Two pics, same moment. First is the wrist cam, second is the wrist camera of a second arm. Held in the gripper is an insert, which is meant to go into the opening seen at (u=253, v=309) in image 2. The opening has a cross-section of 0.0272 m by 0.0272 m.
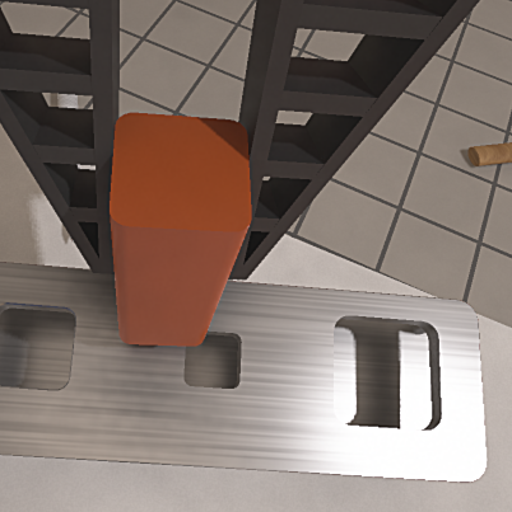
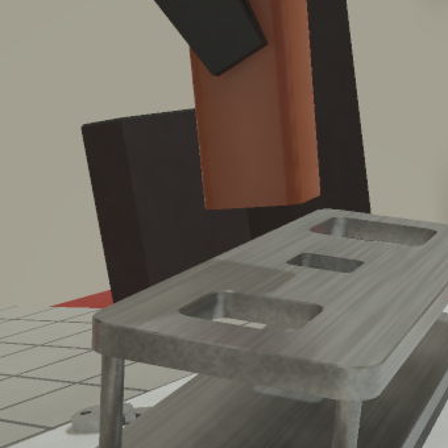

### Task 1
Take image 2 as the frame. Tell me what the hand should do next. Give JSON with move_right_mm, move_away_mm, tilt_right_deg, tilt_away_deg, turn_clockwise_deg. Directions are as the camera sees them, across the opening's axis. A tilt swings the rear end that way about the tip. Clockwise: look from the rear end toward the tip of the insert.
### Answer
{"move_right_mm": -0.6, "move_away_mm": -44.3, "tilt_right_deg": 10, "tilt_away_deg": -4, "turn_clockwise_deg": 3}
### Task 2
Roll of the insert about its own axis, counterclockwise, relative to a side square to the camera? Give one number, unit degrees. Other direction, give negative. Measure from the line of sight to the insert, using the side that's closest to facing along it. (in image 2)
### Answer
-17
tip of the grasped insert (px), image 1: (162, 305)
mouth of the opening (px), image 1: (30, 346)
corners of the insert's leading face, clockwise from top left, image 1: (122, 266), (203, 270), (204, 346), (118, 343)
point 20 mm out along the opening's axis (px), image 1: (15, 337)
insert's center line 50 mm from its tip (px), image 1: (174, 218)
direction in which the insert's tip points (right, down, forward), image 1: [-0.10, 0.38, 0.92]
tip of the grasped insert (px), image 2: (264, 201)
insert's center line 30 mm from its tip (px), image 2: (253, 83)
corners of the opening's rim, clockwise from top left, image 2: (173, 313), (219, 288), (327, 306), (292, 333)
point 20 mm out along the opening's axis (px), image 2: (260, 221)
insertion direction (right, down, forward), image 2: [-0.08, 0.94, 0.32]
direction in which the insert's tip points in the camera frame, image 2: [0.09, 0.96, 0.26]
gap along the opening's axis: 17.6 mm
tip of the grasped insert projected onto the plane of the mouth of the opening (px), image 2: (258, 267)
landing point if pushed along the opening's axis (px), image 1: (161, 316)
